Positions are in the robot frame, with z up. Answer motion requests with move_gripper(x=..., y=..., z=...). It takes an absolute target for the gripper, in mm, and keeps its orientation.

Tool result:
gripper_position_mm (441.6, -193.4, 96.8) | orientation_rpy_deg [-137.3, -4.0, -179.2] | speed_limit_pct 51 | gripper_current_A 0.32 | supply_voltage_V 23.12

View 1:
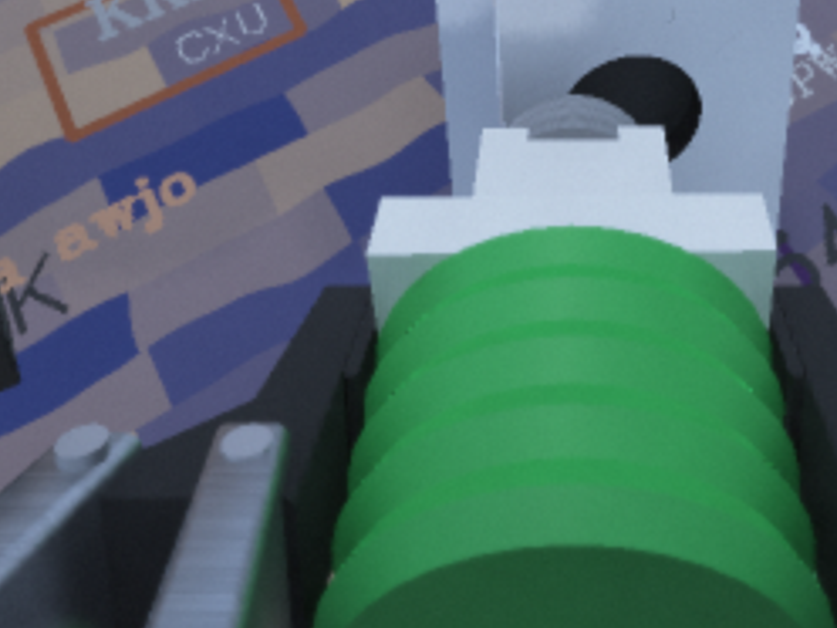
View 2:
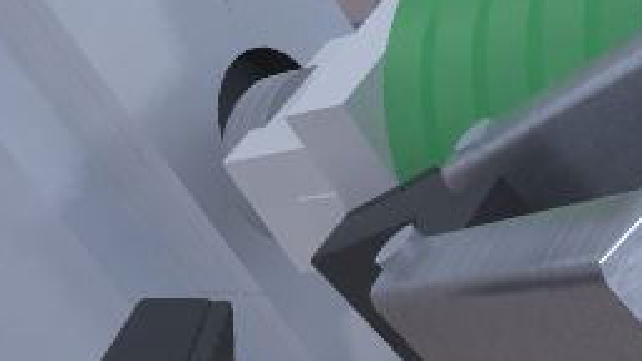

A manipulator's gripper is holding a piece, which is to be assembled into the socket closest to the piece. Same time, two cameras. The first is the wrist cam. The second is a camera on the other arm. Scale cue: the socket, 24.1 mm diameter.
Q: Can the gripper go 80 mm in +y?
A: move_gripper(x=441.6, y=-113.4, z=96.8)
